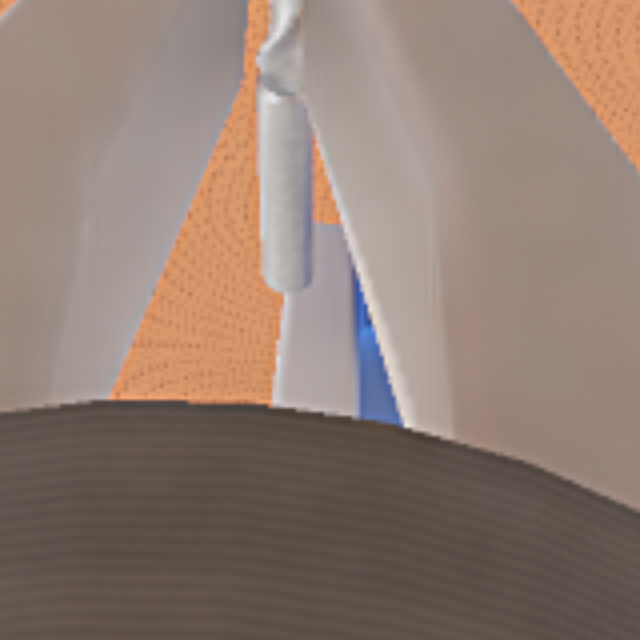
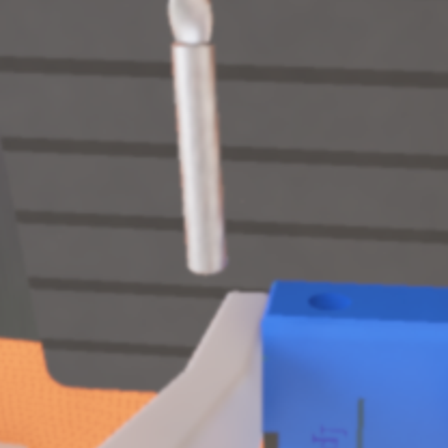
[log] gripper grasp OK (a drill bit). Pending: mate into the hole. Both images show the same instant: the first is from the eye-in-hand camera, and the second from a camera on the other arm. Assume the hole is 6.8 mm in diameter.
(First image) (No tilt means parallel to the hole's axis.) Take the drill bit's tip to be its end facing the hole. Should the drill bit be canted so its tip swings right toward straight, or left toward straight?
Left
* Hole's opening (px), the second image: (329, 301)
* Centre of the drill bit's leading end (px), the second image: (208, 268)
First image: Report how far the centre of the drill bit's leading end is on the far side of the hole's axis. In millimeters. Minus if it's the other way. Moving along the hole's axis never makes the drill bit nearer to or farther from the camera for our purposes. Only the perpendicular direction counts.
-6.2
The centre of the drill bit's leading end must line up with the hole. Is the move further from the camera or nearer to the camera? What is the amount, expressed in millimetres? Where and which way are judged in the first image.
Further, 6.2 mm
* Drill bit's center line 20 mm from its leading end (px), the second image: (199, 140)
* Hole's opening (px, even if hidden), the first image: (446, 282)
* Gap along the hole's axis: 6.7 mm
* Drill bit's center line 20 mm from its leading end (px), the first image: (286, 165)
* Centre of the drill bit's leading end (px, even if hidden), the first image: (288, 273)
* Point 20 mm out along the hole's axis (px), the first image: (461, 182)
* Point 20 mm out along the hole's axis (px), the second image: (332, 181)
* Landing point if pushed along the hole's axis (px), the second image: (209, 308)
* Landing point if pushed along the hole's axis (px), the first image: (286, 305)
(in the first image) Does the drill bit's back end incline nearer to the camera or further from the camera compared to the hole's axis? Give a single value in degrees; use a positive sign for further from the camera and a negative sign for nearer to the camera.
+1
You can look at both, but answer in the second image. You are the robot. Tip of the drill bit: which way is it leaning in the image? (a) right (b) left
a
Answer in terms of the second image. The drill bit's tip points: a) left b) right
b
